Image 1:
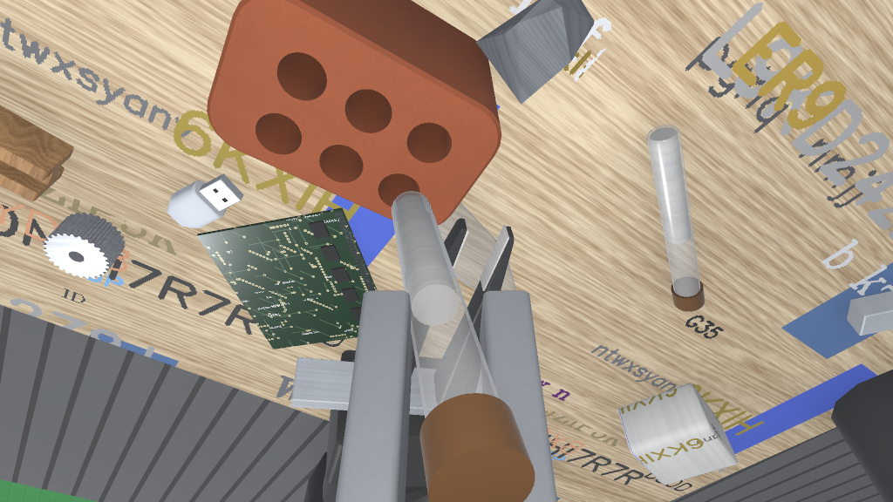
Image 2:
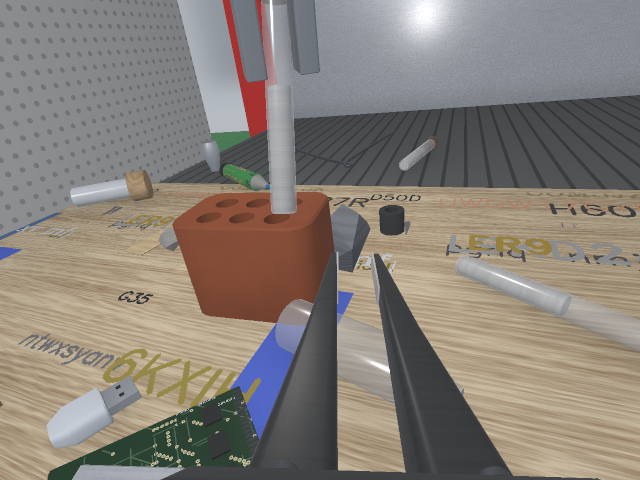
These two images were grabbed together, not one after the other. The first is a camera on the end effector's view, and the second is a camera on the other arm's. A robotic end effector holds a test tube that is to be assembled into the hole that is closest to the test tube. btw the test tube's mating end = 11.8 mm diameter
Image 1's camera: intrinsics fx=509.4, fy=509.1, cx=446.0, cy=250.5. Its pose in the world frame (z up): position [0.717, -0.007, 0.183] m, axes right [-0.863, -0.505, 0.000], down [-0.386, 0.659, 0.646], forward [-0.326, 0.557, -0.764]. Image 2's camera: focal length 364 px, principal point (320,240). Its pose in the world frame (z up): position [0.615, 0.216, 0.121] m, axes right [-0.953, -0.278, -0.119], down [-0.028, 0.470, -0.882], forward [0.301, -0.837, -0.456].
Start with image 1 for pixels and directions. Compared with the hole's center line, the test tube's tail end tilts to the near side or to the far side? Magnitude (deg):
15° to the near side

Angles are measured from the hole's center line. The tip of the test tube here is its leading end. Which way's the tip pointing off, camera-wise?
Away from the camera.

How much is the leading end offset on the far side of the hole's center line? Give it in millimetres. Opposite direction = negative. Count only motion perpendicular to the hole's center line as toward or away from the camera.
+3.2

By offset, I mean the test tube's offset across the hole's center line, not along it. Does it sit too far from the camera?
Yes.
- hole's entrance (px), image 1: (399,191)
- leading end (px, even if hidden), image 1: (410,208)
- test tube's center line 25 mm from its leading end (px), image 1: (420,244)
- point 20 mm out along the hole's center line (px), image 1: (393,232)
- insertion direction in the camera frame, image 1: [0.00, -0.65, 0.76]
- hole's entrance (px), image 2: (276,218)
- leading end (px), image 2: (284,212)
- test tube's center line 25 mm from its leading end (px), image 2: (281,156)
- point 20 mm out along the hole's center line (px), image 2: (269,177)
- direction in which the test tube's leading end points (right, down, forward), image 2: [0.02, 0.98, 0.21]
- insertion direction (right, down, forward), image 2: [0.12, 0.88, 0.46]
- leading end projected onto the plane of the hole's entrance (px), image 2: (285,219)
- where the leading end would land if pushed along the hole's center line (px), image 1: (411,201)
